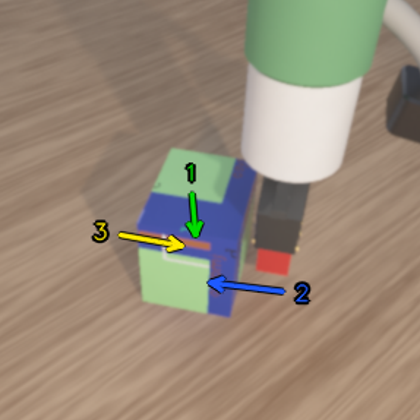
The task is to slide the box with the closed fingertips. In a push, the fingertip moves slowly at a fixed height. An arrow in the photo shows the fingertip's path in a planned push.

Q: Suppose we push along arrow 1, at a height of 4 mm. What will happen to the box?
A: It slides along with almost no turn.

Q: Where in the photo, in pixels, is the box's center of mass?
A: [200, 231]

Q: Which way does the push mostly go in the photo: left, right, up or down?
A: down

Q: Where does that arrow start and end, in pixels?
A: From [192, 194] to [195, 235]
